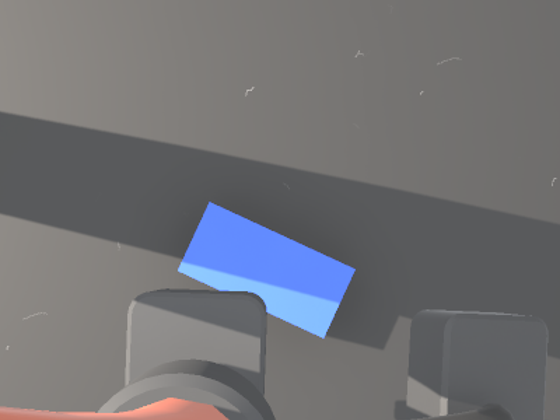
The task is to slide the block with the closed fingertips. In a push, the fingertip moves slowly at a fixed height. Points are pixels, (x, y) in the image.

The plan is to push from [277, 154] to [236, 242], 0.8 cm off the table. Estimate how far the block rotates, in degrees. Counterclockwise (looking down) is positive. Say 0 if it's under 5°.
28
